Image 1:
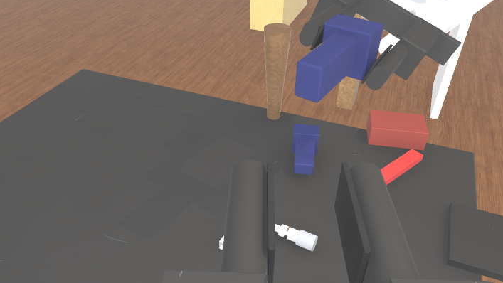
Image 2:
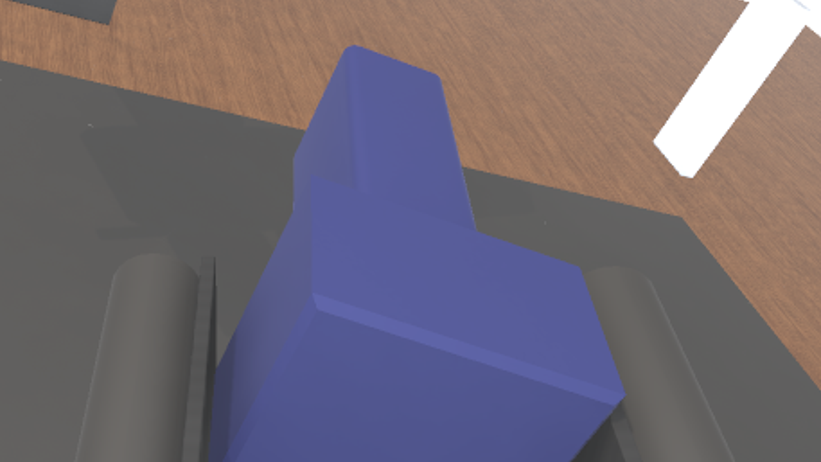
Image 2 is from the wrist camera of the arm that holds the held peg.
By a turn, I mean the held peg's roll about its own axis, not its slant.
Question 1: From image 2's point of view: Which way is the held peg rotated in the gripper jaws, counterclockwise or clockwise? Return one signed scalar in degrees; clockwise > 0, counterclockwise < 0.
+20
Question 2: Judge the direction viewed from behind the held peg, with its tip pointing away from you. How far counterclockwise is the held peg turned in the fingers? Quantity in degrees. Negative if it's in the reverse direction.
-20
